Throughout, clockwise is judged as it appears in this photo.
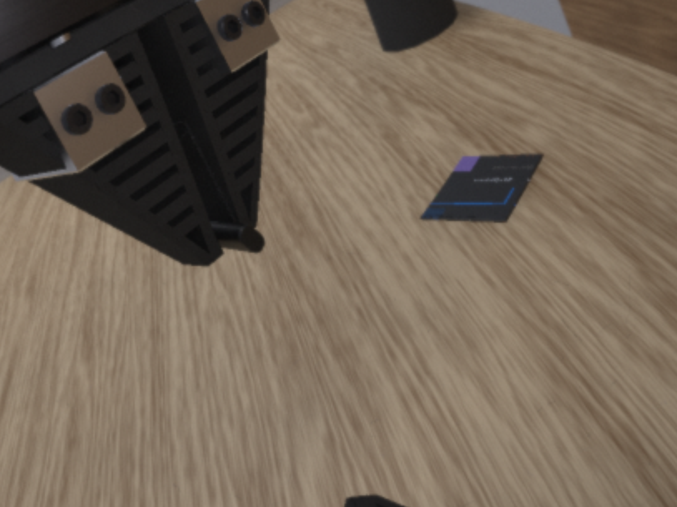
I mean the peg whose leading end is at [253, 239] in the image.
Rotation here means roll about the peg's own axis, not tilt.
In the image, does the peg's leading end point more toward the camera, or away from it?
Toward
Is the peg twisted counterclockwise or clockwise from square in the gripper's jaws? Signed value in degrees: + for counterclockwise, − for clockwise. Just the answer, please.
25
